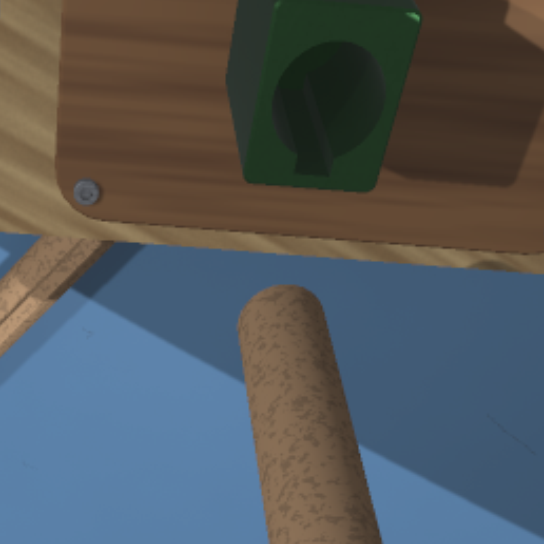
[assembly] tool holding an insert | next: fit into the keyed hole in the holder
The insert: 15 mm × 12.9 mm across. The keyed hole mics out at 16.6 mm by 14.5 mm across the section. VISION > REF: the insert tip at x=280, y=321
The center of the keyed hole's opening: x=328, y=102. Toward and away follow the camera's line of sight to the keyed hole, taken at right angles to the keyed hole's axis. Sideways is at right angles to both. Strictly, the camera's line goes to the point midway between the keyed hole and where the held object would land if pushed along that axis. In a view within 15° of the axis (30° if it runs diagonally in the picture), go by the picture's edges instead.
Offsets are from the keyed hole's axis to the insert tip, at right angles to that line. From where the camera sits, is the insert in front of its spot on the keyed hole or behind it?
behind
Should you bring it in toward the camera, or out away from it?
In toward the camera
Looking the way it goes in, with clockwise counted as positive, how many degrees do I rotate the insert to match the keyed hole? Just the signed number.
+2
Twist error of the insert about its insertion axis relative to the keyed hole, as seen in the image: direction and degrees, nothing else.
counterclockwise 2°
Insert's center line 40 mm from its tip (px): x=315, y=496
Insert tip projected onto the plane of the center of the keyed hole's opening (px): x=278, y=314
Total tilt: 0°
